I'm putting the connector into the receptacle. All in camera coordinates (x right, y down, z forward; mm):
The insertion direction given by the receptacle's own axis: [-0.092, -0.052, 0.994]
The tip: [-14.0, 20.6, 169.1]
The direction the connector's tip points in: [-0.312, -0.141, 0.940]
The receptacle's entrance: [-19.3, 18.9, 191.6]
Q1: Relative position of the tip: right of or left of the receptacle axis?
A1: right

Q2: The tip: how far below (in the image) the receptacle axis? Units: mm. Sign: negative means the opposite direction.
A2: 0

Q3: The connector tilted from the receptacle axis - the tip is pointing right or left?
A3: left

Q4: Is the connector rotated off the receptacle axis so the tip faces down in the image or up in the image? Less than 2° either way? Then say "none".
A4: up
